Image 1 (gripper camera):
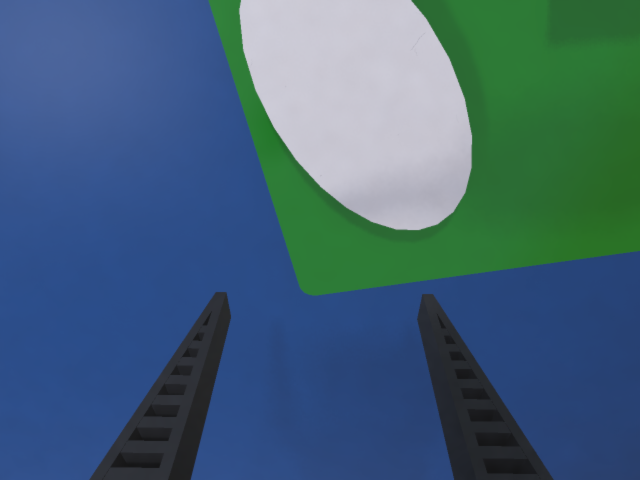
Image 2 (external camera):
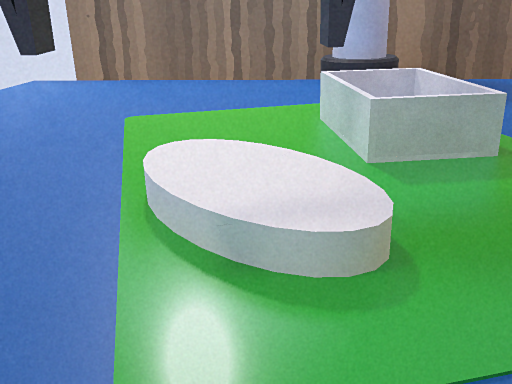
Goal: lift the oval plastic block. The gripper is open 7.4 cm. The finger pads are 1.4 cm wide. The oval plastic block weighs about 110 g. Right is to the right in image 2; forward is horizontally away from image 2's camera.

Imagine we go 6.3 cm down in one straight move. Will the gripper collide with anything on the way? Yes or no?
Yes
